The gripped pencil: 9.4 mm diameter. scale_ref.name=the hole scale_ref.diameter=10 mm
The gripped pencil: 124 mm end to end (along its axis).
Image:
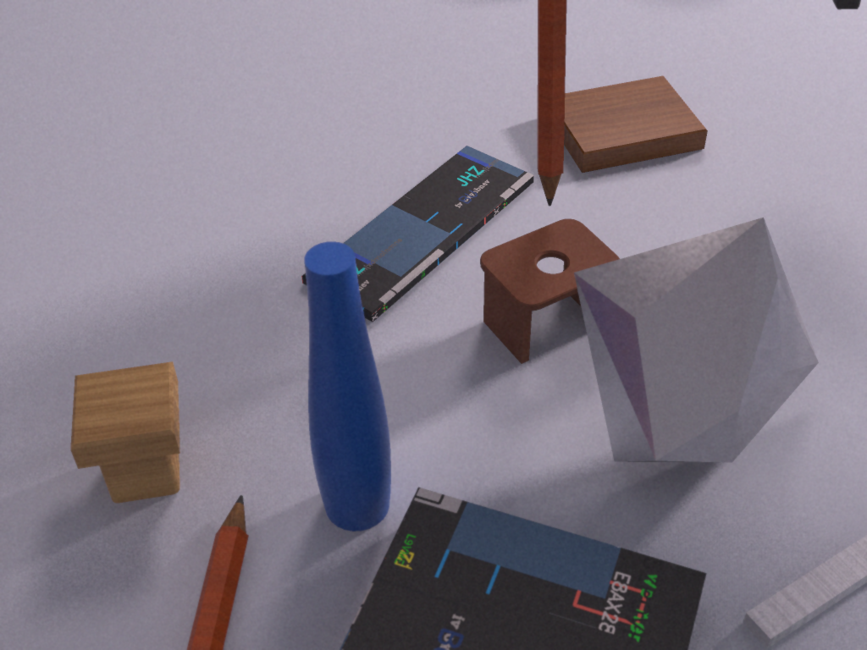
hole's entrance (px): [552, 261]
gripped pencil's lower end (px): [549, 205]
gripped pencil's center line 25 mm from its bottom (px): [550, 138]
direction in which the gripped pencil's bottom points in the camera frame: [0.05, 0.79, 0.61]
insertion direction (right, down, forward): [0.01, 0.71, 0.71]
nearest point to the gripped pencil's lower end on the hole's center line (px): [552, 254]
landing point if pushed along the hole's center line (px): [549, 212]
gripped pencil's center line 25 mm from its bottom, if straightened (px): [554, 143]
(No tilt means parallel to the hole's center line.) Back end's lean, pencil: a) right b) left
b
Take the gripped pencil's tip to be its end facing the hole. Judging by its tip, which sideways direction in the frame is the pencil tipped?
Right
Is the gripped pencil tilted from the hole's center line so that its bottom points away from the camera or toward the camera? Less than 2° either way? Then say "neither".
toward
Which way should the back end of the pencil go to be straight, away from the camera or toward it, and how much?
Toward the camera, 7 degrees.
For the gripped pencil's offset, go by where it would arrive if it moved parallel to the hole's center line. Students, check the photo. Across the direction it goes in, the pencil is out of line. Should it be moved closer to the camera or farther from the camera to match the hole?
Closer
